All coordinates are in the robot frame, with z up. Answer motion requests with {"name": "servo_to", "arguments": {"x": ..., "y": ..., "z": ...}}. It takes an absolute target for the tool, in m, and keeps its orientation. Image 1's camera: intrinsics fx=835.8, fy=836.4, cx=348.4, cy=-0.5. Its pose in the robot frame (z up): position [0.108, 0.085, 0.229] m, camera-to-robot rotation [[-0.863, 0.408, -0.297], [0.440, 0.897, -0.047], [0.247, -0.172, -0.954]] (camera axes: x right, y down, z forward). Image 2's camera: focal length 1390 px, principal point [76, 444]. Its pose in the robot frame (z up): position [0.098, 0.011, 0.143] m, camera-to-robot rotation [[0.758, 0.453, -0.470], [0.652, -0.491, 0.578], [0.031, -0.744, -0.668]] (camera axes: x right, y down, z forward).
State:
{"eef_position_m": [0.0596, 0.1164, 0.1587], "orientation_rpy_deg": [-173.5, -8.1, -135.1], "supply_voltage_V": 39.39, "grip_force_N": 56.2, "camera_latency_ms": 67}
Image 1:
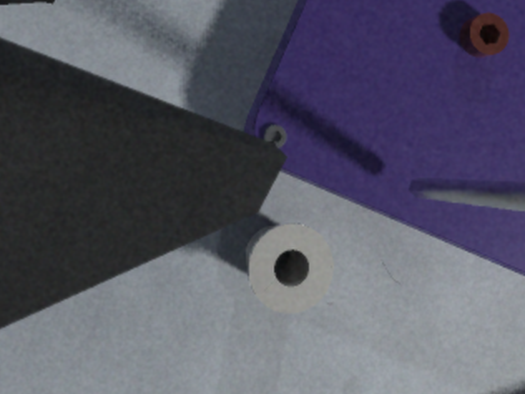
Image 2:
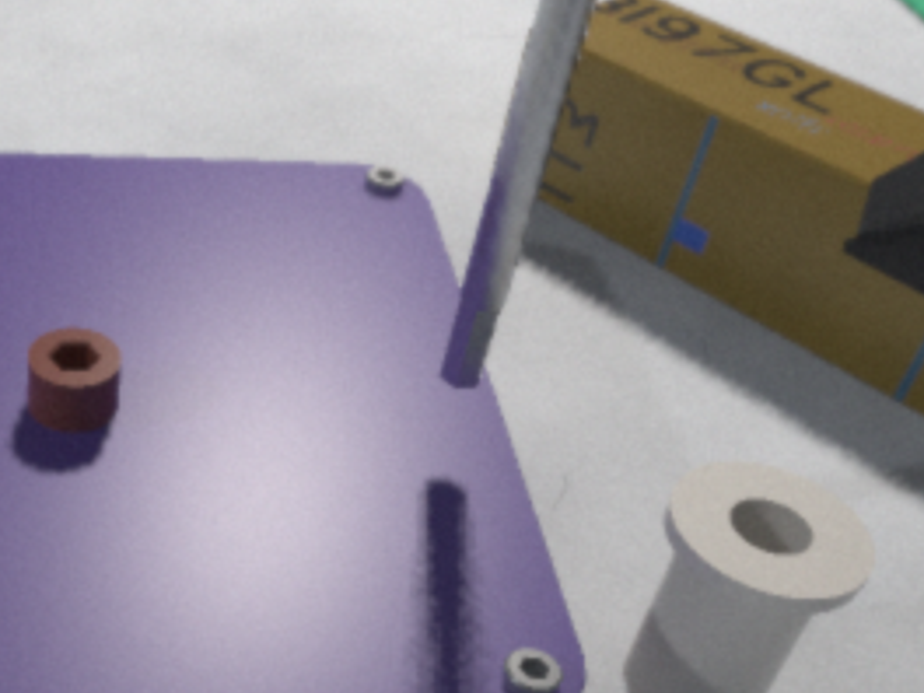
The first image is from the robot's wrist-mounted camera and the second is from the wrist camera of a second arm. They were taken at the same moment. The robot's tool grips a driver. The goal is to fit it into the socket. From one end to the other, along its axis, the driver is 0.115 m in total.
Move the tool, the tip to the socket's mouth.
{"name": "servo_to", "arguments": {"x": 0.0281, "y": 0.0946, "z": 0.1570}}
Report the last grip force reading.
56.2 N
